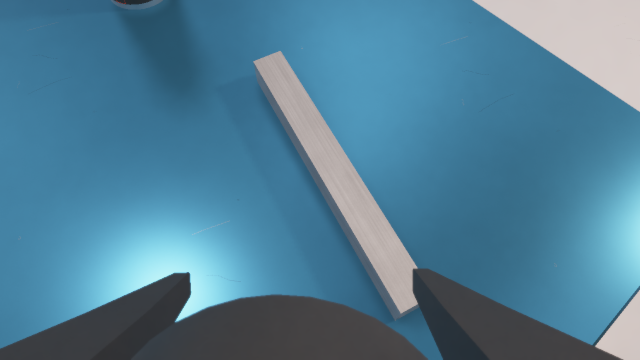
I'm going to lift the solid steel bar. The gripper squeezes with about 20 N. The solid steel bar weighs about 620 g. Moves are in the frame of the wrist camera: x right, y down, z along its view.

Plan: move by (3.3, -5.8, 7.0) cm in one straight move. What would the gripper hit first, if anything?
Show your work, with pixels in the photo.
Path of the gripper's tip: (301, 281) to (372, 135)
Height above the table: 9.7 cm to 6.1 cm
Nothing is in the way.
Answer: Nothing
